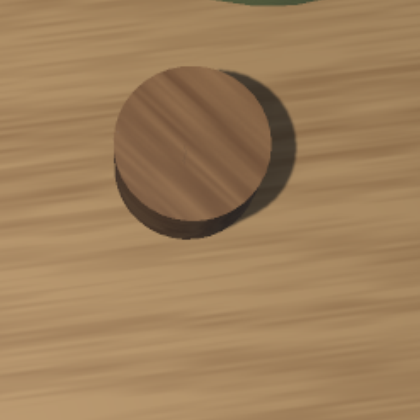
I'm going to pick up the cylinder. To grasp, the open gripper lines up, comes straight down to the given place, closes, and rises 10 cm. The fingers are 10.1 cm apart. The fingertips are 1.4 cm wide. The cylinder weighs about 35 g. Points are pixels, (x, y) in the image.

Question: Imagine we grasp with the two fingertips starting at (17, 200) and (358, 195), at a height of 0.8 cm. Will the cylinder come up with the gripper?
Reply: Yes.
